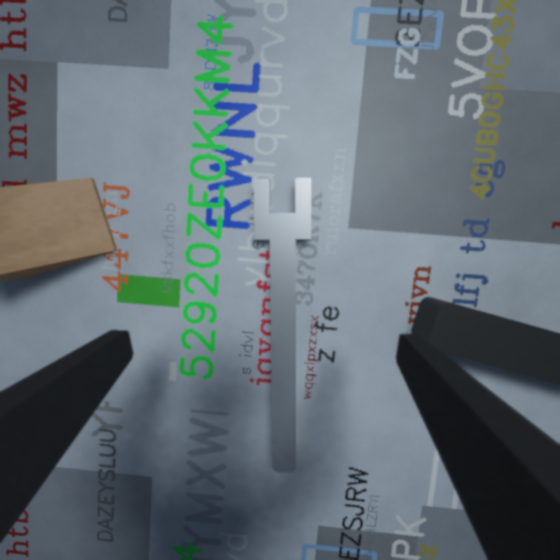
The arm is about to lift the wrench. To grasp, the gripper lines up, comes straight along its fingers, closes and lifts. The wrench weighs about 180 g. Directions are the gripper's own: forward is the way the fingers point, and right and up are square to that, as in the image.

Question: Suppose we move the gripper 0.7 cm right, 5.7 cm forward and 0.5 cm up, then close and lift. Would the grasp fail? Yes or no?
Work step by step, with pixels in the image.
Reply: Open fingertips: [197, 276] and [373, 277]
Their height above the table: 1.3 cm
Way in: clear.
Between the pads: nothing. They close 0.3 cm short of it.
Answer: Yes

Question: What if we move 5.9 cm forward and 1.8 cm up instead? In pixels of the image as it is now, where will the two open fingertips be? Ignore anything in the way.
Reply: [183, 252] and [362, 253]
